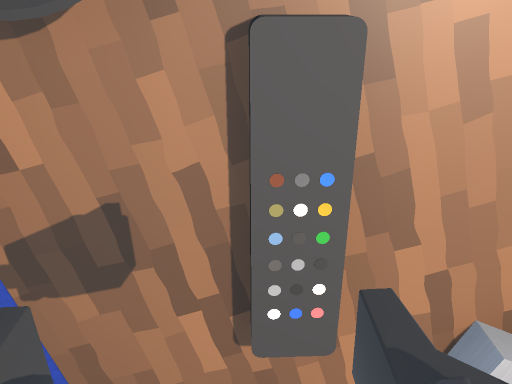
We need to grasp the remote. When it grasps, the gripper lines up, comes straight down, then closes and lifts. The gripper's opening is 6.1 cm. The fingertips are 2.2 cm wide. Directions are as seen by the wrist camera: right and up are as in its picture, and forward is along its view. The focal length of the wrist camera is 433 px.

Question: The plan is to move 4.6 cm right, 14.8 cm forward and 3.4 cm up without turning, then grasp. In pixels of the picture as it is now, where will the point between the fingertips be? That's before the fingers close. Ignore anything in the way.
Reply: (322, 184)

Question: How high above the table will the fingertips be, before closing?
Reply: -0.4 cm

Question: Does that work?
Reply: No.

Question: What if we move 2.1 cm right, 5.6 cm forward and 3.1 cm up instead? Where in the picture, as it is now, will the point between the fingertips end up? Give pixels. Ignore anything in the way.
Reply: (286, 186)

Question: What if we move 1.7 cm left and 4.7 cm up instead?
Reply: (112, 104)
